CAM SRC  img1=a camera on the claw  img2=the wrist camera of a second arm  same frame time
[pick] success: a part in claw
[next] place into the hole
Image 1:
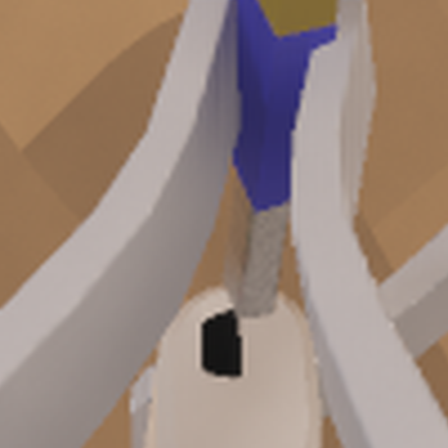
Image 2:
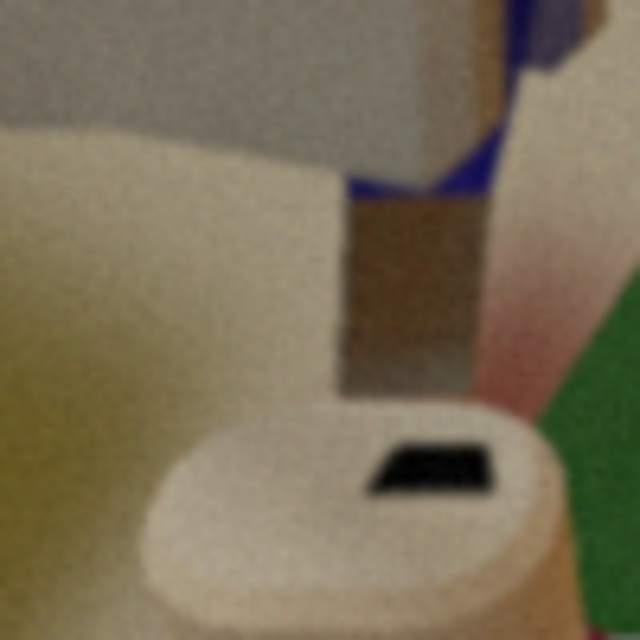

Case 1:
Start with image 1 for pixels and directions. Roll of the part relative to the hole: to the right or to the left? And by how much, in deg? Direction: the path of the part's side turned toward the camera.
14 degrees right
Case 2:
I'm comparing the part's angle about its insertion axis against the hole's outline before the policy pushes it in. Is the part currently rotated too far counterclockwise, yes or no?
Yes.
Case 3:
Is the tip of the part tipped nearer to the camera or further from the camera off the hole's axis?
nearer
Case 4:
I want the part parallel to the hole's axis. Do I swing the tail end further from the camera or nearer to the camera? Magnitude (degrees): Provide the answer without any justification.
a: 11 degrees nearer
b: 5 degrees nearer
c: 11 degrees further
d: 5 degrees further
a
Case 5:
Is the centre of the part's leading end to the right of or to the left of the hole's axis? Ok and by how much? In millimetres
1.6 mm right
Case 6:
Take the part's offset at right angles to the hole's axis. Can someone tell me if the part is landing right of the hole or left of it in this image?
It's landing right of it.
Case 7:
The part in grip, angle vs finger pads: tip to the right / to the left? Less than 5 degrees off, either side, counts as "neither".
left
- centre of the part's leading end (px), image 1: (246, 293)
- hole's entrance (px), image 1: (221, 344)
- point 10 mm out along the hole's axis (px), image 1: (231, 292)
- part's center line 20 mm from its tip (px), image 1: (266, 148)
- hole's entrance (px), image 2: (435, 469)
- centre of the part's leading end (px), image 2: (402, 374)
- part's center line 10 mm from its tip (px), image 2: (412, 247)
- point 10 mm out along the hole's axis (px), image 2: (412, 353)
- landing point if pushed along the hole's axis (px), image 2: (426, 490)
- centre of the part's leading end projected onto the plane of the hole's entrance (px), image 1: (236, 344)
